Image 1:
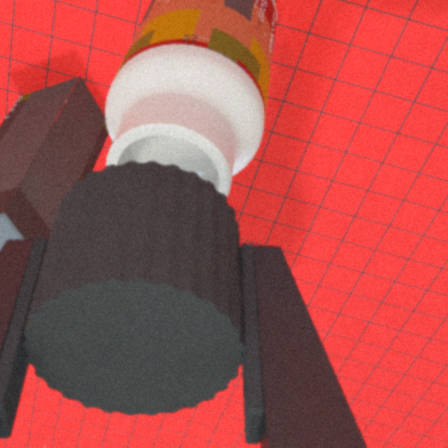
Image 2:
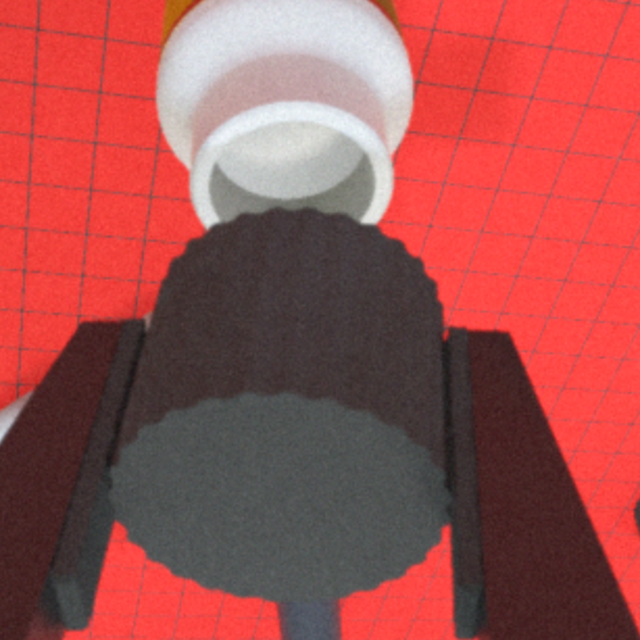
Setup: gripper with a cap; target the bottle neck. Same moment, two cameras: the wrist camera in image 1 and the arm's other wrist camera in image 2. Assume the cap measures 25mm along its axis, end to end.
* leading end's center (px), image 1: (147, 232)
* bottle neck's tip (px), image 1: (167, 177)
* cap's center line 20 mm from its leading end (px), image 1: (137, 326)
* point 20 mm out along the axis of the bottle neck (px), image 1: (146, 249)
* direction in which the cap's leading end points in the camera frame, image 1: [0.01, -0.59, 0.81]
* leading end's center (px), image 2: (301, 316)
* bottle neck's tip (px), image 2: (293, 188)
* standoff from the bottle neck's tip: 19 mm
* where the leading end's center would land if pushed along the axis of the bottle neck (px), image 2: (293, 208)
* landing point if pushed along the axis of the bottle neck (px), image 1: (167, 164)
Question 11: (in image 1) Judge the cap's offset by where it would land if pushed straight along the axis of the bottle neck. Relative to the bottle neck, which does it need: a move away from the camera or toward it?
away
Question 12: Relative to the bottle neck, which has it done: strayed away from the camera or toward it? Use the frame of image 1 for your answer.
toward
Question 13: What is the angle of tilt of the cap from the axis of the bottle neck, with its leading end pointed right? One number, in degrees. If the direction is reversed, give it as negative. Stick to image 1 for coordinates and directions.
-7.3
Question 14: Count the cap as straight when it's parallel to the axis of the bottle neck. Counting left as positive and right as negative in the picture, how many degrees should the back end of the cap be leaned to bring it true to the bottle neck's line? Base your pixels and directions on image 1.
7.3°
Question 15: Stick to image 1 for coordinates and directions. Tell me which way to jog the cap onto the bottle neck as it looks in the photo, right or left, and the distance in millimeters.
Right, 1 millimeter
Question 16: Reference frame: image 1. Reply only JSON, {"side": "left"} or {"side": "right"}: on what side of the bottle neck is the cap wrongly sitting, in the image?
{"side": "left"}
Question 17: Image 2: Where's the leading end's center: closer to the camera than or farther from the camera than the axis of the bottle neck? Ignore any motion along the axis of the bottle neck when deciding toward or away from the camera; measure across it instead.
farther
